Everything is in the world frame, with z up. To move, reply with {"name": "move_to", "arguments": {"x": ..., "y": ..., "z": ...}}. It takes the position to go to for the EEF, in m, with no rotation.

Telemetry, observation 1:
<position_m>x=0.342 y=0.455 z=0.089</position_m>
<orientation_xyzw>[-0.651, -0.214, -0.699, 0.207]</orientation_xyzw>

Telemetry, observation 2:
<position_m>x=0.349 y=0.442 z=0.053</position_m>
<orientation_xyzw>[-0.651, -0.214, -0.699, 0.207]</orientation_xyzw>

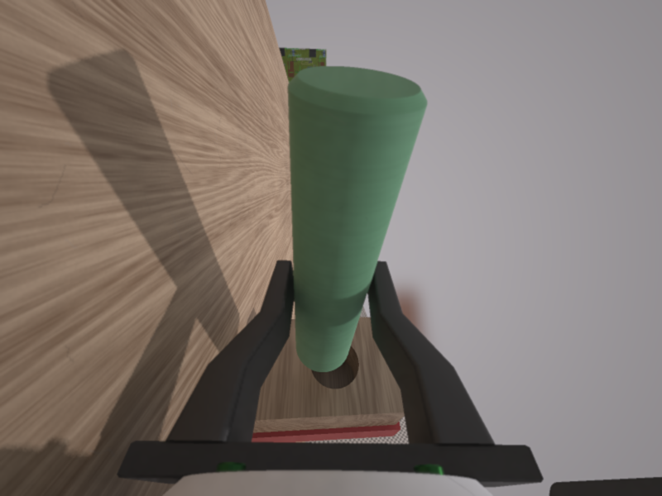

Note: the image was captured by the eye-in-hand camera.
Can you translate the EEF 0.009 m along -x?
{"name": "move_to", "arguments": {"x": 0.340, "y": 0.442, "z": 0.053}}
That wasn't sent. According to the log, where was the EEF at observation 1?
x=0.342 y=0.455 z=0.089
